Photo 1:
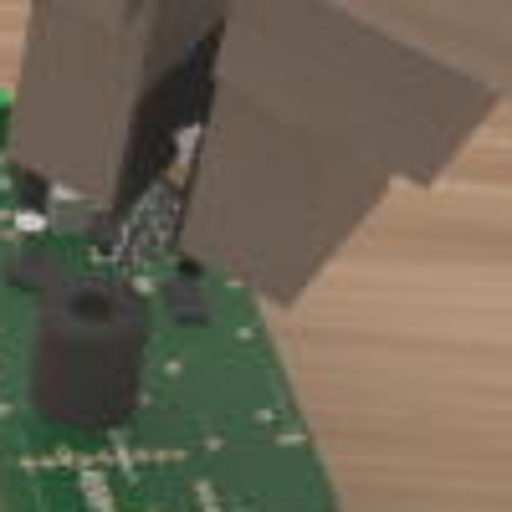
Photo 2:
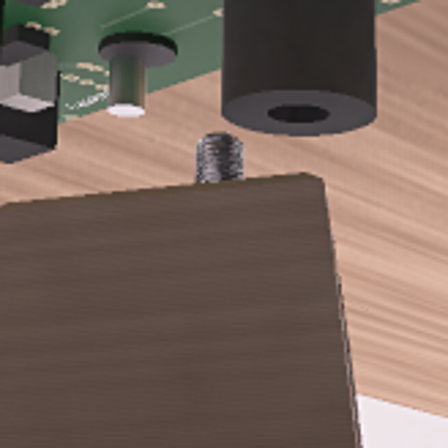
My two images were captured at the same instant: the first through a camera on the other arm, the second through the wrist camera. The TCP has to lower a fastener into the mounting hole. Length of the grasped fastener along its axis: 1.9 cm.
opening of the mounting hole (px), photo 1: x=93, y=306
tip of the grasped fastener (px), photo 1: x=130, y=259
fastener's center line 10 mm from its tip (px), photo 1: x=166, y=203
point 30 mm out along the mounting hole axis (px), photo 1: x=117, y=70
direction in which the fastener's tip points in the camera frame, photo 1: [-0.38, 0.53, 0.76]
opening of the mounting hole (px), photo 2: x=298, y=114
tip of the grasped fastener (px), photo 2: x=219, y=146
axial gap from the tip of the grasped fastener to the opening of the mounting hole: 3.0 mm
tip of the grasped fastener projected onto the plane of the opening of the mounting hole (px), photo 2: x=220, y=111
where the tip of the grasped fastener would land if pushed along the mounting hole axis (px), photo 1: x=127, y=281

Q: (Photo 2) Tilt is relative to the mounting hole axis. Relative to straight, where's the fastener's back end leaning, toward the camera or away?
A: It's leaning toward the camera.

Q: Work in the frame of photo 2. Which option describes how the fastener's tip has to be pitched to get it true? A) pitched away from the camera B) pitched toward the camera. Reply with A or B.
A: B

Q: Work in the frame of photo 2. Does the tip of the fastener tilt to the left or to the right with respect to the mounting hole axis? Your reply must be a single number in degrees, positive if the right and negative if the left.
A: -1

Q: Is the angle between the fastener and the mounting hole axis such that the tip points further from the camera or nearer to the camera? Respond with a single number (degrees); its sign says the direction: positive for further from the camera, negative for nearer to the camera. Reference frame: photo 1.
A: 13

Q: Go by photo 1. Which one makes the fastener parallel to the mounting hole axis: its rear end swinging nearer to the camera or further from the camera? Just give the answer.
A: further
